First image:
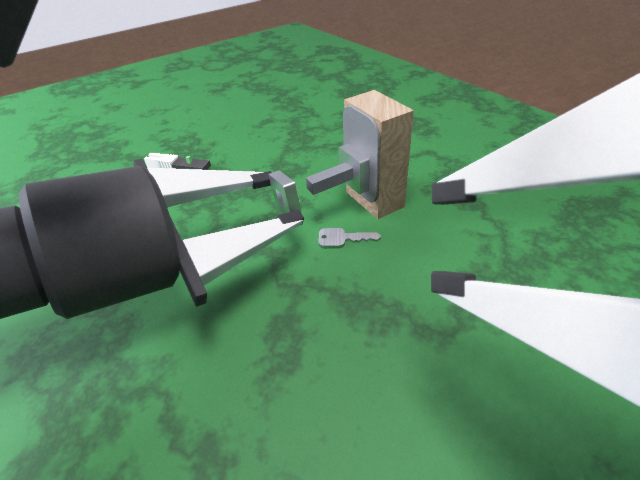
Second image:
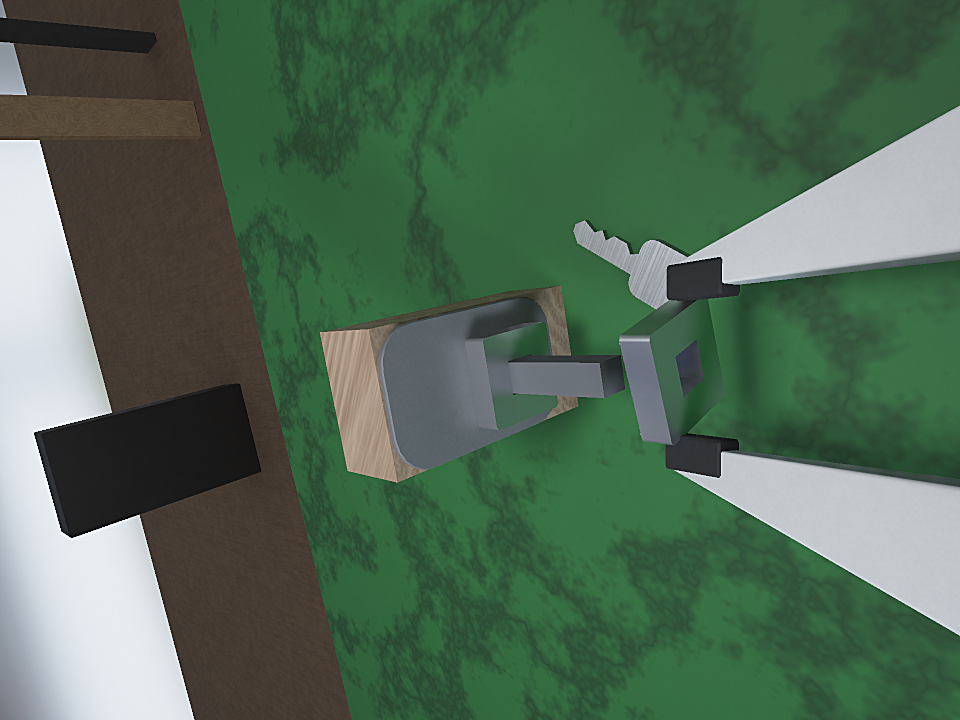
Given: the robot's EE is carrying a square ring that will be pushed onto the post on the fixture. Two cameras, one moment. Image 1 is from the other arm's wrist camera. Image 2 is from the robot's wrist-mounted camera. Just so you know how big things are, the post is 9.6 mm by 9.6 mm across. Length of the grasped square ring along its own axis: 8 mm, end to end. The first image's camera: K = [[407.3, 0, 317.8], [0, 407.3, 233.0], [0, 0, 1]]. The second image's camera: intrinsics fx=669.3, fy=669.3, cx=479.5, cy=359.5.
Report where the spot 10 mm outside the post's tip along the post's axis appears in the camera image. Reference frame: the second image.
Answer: (644, 376)
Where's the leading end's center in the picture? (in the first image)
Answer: (290, 194)
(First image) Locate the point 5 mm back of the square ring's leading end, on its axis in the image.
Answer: (284, 196)
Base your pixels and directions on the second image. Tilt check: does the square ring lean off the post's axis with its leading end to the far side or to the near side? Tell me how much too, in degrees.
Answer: Near side, 1.3°
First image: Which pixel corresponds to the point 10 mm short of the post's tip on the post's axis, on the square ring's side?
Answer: (297, 191)
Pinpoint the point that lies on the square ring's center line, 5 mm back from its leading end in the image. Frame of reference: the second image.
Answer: (677, 367)
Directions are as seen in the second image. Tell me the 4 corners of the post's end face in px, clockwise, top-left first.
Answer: (599, 362), (620, 355), (625, 389), (604, 398)
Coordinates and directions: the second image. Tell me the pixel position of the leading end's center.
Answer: (659, 366)
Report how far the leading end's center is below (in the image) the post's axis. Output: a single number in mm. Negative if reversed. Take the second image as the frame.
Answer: -2.6
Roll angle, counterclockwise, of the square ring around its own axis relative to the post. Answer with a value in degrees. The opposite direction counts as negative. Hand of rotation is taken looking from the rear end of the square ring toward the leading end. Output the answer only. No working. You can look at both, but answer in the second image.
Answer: 11.4
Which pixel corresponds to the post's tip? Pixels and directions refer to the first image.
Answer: (309, 186)
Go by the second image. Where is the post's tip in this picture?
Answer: (612, 376)
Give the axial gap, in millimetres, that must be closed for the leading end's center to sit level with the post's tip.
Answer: 16.4 mm
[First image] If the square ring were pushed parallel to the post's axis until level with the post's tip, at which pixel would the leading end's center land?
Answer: (311, 185)
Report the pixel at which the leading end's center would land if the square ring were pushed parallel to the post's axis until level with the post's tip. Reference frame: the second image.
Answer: (605, 366)
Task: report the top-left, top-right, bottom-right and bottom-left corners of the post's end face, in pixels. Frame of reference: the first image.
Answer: (305, 177), (312, 183), (313, 195), (306, 188)
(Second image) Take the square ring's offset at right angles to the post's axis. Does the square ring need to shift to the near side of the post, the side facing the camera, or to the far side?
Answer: far
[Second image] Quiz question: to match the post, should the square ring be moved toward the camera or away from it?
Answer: Away from it
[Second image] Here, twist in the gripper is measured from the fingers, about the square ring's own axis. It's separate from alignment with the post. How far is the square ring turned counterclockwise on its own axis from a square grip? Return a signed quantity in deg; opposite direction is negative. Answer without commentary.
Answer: 24.8
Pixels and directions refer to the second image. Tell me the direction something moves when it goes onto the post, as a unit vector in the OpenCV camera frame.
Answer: [-0.67, 0.00, 0.74]
